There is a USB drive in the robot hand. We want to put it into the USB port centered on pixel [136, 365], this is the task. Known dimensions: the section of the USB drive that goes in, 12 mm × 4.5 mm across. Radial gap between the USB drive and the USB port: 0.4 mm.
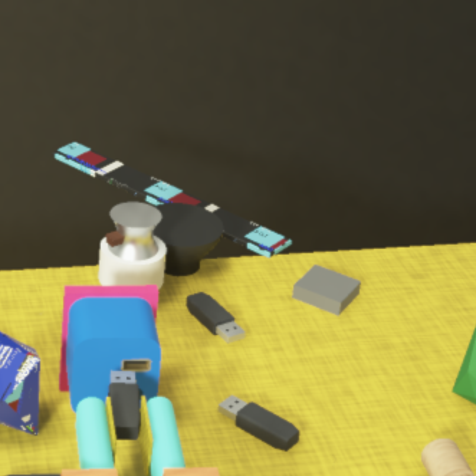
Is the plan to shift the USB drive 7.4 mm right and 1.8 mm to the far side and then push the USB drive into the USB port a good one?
No. Tilt the USB drive's back end 4.1 degrees right, pivoting on its tip. Then make that move, and slide it straight in.

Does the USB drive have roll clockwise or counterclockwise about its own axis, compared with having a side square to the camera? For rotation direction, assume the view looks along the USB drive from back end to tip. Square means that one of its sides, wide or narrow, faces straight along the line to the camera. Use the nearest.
clockwise

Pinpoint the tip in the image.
(122, 374)

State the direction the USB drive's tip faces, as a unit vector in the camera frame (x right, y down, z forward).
[-0.03, -0.43, 0.90]

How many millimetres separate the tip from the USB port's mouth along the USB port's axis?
7.6 mm

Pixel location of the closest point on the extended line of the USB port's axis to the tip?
(137, 374)

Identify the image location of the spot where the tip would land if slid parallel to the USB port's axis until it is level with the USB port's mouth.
(120, 365)
